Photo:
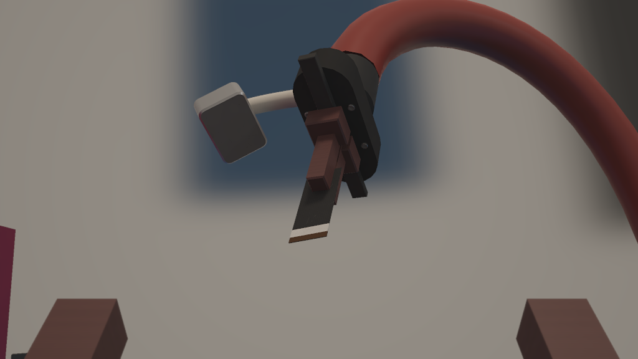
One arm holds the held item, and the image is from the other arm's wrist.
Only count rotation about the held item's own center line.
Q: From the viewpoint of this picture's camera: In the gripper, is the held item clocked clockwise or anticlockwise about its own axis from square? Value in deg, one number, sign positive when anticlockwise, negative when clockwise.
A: 7
